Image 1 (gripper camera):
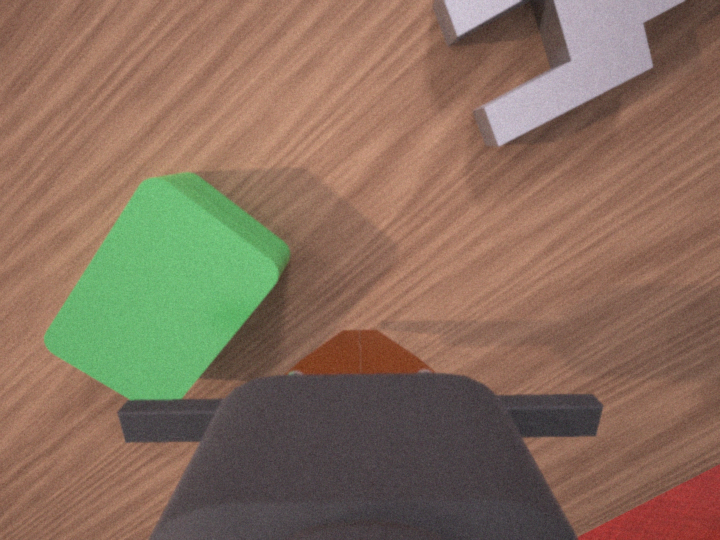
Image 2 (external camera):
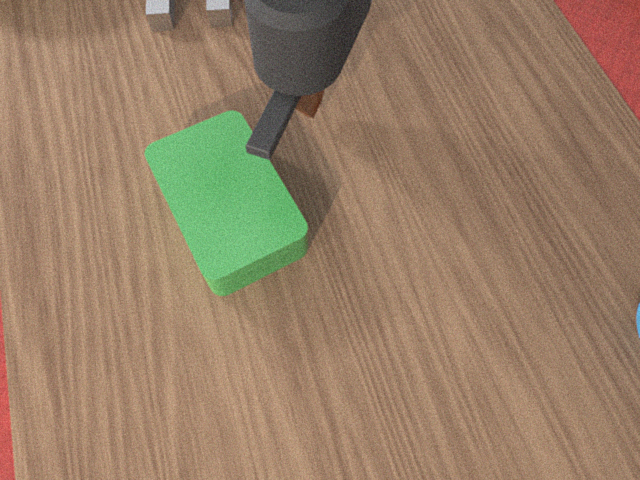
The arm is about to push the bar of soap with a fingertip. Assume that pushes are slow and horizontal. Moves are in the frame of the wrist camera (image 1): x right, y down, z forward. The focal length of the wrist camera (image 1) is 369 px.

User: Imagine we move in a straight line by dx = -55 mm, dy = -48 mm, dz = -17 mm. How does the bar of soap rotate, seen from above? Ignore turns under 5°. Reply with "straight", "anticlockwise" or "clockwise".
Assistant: anticlockwise

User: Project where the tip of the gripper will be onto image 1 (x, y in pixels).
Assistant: (208, 210)

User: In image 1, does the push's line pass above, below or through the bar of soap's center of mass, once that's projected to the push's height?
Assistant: Above it

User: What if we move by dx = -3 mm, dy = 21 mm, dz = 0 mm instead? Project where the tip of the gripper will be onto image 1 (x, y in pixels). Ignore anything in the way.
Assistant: (353, 386)

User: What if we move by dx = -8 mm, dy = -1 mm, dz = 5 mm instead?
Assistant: (340, 330)

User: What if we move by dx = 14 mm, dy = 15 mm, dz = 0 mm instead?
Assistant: (394, 371)

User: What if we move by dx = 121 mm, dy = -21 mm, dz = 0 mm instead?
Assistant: (656, 282)
